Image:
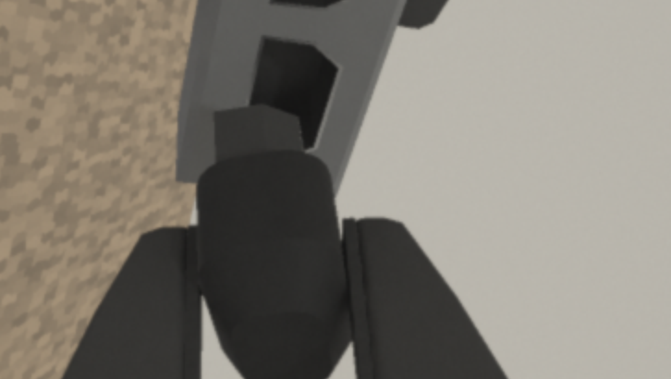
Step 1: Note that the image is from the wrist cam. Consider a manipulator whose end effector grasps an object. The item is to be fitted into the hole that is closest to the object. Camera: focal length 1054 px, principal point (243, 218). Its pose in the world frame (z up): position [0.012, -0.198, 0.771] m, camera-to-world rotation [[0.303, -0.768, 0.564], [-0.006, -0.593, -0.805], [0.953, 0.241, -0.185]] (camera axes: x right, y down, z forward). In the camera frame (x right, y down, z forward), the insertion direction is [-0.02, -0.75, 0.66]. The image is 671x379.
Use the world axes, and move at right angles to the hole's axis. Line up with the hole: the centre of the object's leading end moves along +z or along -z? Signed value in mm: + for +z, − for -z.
+2.9
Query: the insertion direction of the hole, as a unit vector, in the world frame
[0.94, -0.09, -0.32]
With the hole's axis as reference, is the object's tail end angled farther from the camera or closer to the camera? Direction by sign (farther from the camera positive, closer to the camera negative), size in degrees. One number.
+1
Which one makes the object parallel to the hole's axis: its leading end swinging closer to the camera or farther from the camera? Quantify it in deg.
1° farther
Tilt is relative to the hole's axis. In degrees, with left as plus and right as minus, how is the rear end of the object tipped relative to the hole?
-2°
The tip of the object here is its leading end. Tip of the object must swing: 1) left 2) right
2
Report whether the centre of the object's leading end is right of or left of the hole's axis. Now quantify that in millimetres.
3.1 mm left
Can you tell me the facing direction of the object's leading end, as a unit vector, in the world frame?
[0.94, -0.07, -0.35]
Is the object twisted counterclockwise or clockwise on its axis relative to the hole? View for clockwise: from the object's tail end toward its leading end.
Counterclockwise
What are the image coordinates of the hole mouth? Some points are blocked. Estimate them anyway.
(288, 104)
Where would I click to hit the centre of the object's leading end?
(266, 160)
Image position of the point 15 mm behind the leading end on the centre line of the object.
(274, 255)
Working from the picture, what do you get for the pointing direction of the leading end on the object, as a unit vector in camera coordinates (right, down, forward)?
[-0.05, -0.76, 0.65]
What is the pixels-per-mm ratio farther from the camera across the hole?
5.7
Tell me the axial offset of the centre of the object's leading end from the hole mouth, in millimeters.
10.2
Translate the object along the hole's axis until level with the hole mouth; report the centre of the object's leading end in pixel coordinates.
(264, 105)
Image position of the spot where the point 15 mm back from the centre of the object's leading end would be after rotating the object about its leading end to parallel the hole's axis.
(271, 254)
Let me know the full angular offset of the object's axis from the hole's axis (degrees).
2
